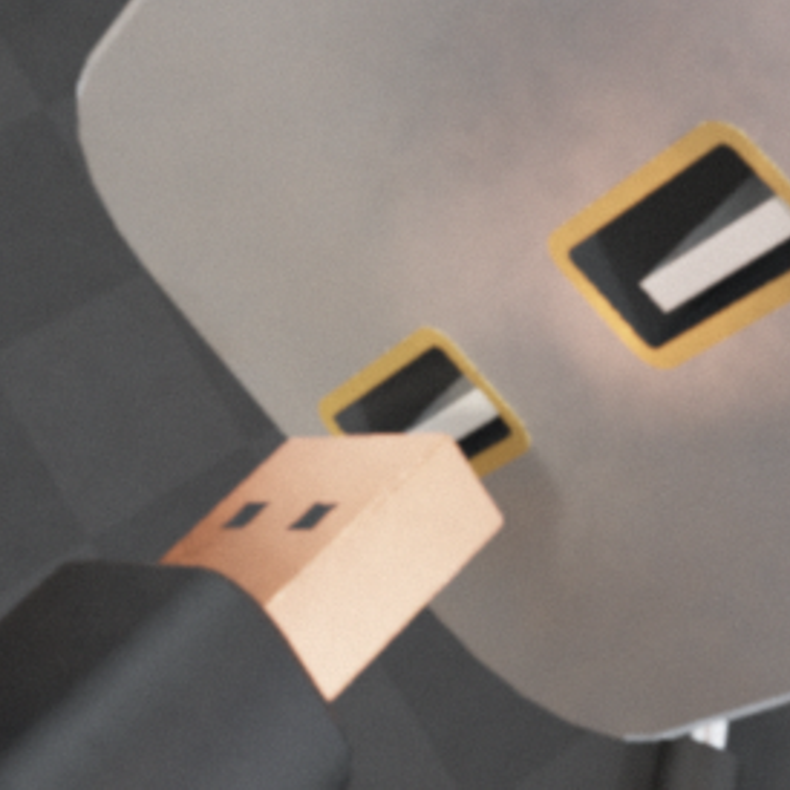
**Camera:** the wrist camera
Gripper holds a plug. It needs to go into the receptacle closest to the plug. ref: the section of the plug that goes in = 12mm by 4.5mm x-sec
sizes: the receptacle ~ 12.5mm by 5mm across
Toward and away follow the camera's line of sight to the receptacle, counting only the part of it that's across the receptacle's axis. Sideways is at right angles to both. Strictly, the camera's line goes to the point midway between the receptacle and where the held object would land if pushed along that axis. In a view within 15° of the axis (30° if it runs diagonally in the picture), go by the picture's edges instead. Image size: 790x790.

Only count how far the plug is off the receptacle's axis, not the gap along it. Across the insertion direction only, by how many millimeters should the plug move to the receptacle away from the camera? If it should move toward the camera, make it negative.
+3.4 mm
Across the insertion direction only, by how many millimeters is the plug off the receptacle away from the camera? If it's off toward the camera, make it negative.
-3.4 mm
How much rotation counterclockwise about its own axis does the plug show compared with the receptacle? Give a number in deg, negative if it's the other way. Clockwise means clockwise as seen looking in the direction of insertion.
-16.6
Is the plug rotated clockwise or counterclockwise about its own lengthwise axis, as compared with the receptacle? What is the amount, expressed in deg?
clockwise, 16.6°
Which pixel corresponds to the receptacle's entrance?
(418, 424)
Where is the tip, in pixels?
(394, 476)
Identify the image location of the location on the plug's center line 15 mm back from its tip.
(154, 709)
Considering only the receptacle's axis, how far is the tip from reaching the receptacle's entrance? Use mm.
4.5 mm
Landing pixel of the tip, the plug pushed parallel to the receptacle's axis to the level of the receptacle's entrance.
(458, 414)
